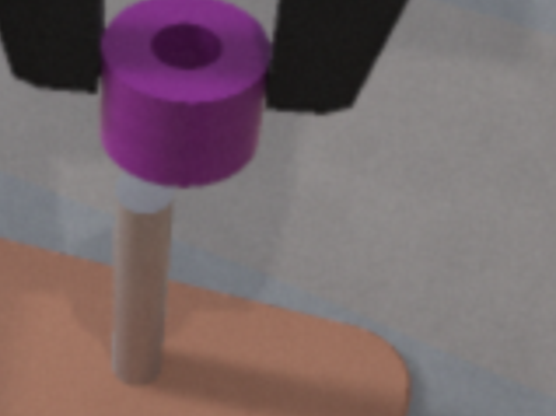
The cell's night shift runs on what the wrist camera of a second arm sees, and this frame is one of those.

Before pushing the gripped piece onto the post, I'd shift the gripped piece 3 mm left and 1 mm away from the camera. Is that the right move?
Not yet. Swing the gripped piece's back end 9° toward the camera, pivoting on its bottom. Then make that move, and guide it straight on.
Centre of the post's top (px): (144, 189)
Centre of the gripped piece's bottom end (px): (179, 134)
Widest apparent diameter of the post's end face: 59 px
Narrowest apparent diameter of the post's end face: 47 px
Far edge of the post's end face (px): (146, 166)
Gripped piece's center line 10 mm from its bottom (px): (185, 54)
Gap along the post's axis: 10 mm
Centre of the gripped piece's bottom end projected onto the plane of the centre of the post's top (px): (174, 196)
